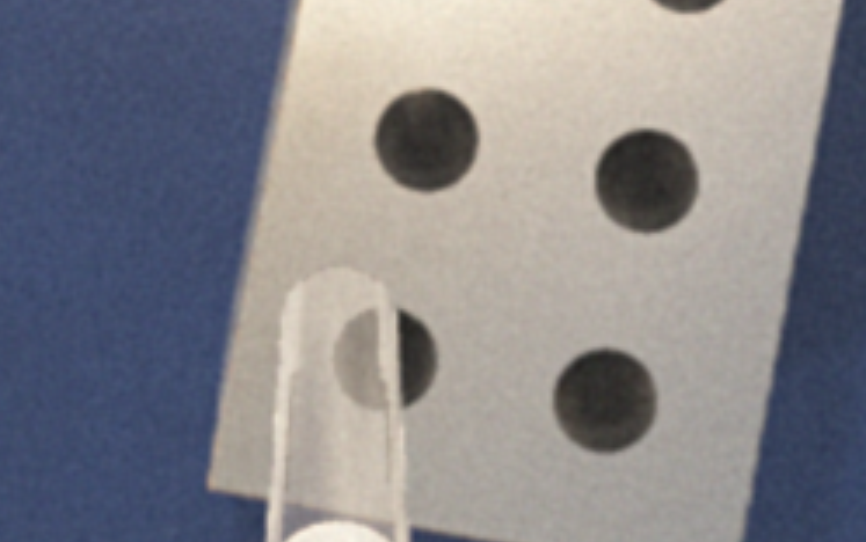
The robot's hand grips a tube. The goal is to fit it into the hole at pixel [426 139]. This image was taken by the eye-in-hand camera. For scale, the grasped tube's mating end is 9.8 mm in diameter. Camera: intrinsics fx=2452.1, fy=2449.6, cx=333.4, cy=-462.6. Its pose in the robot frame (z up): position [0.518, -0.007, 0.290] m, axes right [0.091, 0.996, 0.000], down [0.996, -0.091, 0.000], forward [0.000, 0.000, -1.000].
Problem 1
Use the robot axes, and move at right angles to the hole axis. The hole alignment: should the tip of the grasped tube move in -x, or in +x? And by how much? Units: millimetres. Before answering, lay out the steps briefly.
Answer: Move right ≈ 8.8 mm, along [0.09, 1.00, 0.00]
Move down in the image ≈ -6.5 mm, along [1.00, -0.09, 0.00]
x: 8.8 × 0.09 + -6.5 × 1.0 = -5.7 mm
So: -x, 5.7 mm
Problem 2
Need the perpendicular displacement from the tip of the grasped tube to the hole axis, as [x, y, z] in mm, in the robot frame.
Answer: [-5.7, 9.4, 0.0]
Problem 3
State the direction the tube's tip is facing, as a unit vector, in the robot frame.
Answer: [-0.05, 0.01, -1.00]
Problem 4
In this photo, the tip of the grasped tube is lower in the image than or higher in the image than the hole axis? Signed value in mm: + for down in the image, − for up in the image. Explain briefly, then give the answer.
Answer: Tip at (339, 317), hole at (426, 139)
Gap along the axis ≈ 35.3 mm
Pushed straight in, it lands at (338, 205)
Its miss has a component of 65.1 px down in the image
Scale that way ≈ 9.98 px/mm
Offset = 65.1 / 9.98 = 6.5 mm
So: +6.5
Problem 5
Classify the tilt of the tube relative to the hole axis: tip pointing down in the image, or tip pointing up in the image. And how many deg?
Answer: up, 3°
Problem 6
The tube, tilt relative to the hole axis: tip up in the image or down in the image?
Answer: up
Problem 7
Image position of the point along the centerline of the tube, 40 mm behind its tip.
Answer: (337, 529)
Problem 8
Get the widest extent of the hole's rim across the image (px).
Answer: 105 px
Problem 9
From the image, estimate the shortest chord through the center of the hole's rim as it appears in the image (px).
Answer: 104 px
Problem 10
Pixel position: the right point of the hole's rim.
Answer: (479, 139)
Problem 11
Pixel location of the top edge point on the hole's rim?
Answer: (426, 87)
